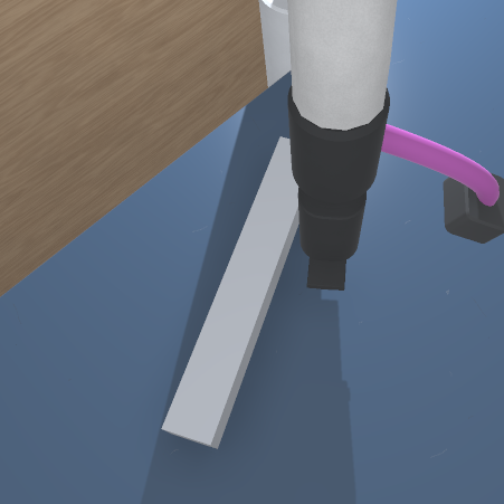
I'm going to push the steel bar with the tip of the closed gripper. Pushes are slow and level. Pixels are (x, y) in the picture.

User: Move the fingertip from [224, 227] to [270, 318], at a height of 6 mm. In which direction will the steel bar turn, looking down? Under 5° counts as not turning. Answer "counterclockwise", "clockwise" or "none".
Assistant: none
